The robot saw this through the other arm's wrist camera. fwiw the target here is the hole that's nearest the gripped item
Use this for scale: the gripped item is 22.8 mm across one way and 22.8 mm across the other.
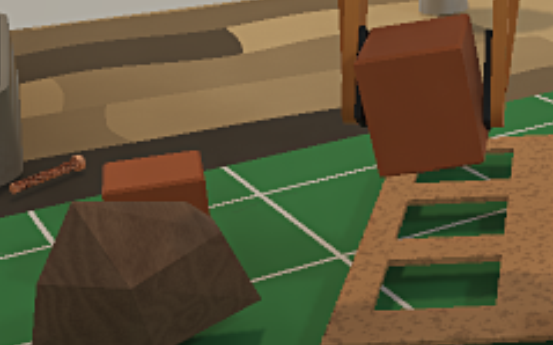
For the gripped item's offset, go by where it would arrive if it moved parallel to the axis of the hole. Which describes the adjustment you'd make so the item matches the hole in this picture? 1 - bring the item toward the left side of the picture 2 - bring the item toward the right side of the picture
1
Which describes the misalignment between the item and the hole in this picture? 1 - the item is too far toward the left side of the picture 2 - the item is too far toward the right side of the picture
2
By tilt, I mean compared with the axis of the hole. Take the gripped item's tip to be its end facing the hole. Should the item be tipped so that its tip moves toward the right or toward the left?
Its tip should move toward the left.
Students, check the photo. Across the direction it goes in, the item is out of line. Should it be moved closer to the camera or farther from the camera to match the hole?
Closer
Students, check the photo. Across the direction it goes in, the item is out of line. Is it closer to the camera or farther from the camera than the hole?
Farther
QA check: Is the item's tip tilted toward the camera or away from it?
The tip is tilted 4° away from the camera.
